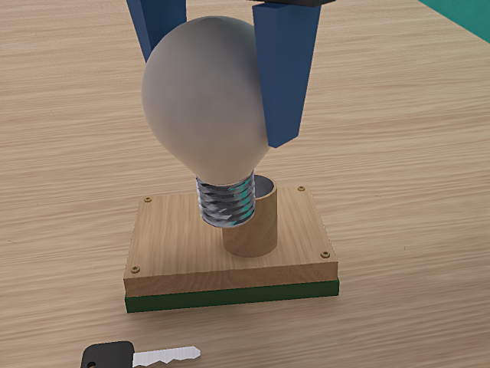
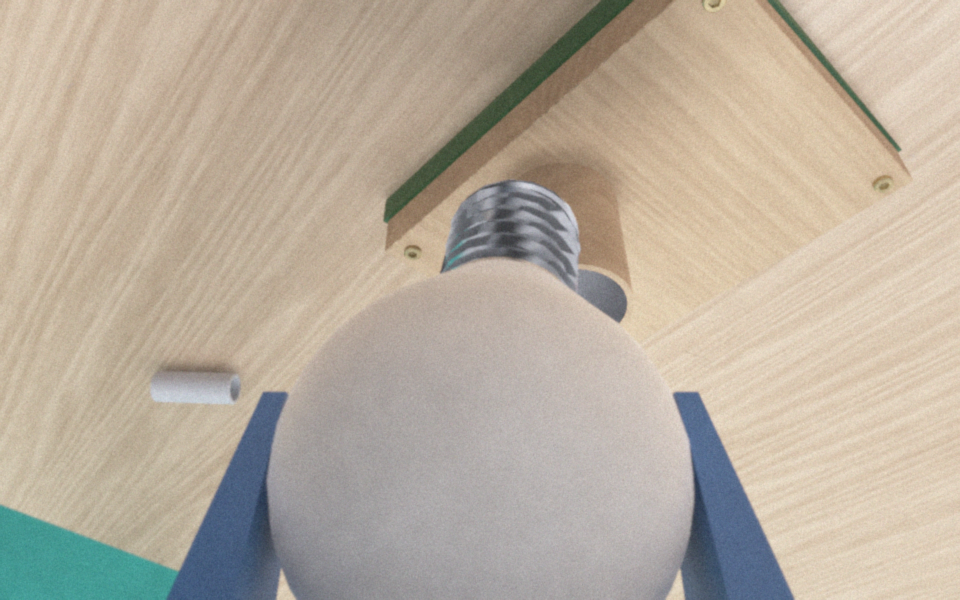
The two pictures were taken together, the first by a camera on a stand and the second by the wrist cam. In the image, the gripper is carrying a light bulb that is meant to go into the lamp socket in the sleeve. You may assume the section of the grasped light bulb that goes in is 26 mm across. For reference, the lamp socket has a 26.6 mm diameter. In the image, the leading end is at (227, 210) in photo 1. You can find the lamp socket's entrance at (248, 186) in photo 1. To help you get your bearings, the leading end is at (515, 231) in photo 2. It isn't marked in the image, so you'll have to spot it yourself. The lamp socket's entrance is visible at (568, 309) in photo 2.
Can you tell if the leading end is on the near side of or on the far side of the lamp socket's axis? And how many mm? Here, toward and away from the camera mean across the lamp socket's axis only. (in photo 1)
28.5 mm to the near side
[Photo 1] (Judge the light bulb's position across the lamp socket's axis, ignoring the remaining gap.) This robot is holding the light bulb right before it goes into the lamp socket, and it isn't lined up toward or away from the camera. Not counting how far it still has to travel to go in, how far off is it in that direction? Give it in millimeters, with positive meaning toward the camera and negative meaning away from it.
+28.5 mm
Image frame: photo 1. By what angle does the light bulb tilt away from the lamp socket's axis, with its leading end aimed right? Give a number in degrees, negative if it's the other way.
1
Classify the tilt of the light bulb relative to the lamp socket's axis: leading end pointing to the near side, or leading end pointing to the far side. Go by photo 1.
Far side
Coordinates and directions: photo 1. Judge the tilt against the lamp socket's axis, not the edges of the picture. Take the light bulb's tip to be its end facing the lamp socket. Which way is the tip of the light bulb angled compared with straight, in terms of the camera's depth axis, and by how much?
Away from the camera, 10°
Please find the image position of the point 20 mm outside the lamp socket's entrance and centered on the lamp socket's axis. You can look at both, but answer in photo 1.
(246, 150)
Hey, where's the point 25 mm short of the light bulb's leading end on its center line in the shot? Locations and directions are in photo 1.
(224, 167)
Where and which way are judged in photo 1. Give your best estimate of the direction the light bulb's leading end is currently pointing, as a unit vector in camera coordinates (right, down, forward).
[0.05, 0.78, 0.62]
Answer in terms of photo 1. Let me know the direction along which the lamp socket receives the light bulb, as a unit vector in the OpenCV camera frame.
[0.04, 0.88, 0.47]
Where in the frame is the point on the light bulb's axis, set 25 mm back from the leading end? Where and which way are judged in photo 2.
(503, 314)
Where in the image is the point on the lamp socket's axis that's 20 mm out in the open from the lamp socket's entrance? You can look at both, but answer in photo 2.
(575, 380)
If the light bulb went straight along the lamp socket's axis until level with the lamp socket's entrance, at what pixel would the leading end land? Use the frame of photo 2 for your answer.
(515, 220)
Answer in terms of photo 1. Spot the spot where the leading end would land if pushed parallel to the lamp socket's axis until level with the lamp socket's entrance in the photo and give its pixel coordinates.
(228, 216)
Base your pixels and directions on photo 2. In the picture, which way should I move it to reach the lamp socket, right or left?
right
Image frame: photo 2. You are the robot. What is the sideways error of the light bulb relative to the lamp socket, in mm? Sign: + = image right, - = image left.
-10.0 mm
